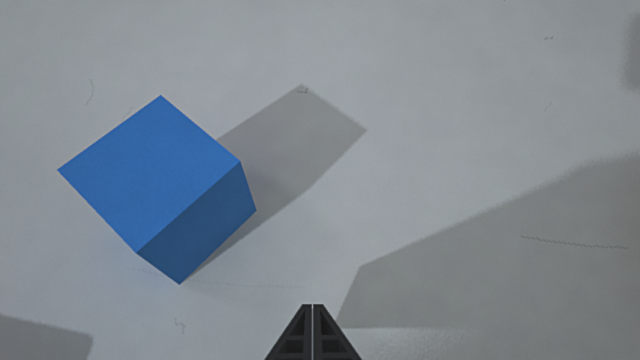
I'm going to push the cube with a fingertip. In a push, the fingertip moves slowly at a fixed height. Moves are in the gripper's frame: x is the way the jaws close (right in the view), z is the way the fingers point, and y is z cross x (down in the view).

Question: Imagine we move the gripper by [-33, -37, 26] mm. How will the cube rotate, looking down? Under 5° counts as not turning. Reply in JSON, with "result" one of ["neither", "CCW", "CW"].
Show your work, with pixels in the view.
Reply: The push goes from [312, 327] to [213, 186].
In the view, it goes mostly up.
The center of mass is at [170, 193]. Projected to the push's height, it's at [176, 201].
The push's line passes right of the center of mass.
Pushing up, right of the center of mass, turns it counterclockwise.
Answer: {"result": "CCW"}
